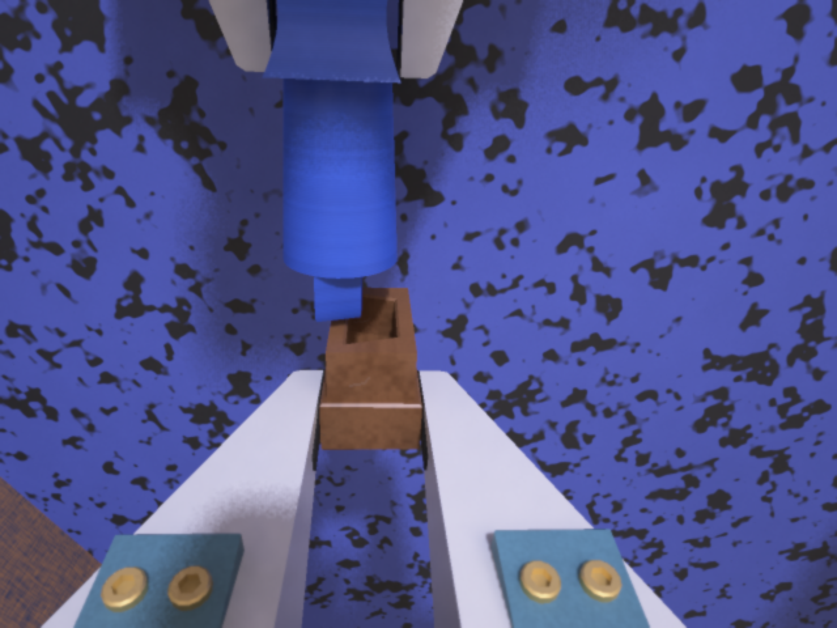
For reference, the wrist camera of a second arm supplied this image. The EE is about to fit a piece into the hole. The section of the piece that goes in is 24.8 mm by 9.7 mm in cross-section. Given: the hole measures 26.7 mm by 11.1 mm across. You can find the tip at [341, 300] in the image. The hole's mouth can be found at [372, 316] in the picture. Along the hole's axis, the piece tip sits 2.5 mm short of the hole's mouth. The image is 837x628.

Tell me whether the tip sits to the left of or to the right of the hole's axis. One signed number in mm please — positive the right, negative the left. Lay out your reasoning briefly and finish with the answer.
Tip at [341, 300], hole at [372, 316]
Gap along the axis ≈ 2.5 mm
Pushed straight in, it lands at [341, 309]
Its miss has a component of 30.5 px to the left
Scale that way ≈ 4.27 px/mm
Offset = 30.5 / 4.27 = 7.1 mm
So: -7.1

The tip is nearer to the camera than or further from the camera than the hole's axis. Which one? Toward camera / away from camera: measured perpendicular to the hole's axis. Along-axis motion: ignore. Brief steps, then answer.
Tip at [341, 300], hole at [372, 316]
Gap along the axis ≈ 2.5 mm
Pushed straight in, it lands at [341, 309]
Its miss has a component of 6.1 px further from the camera
Scale that way ≈ 1.81 px/mm
Offset = 6.1 / 1.81 = 3.4 mm
So: Further

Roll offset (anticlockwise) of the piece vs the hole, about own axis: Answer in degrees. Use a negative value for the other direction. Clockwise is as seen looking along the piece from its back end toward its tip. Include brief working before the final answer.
Across its tip, its midline runs from [321, 299] to [361, 300]
Matched to the hole, that would run from [321, 300] to [361, 300]
So it's rolled about 0°
So: 0

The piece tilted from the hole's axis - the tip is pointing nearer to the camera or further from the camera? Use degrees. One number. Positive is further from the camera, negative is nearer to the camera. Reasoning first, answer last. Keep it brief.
If it were straight, the piece would be seen about 66° from end-on
It's seen about 66° from end-on
Its back end leans 66 - 66 = 0°
So: 0
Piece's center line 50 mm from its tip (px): [338, 65]
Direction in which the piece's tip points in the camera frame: [-0.04, 0.90, 0.43]
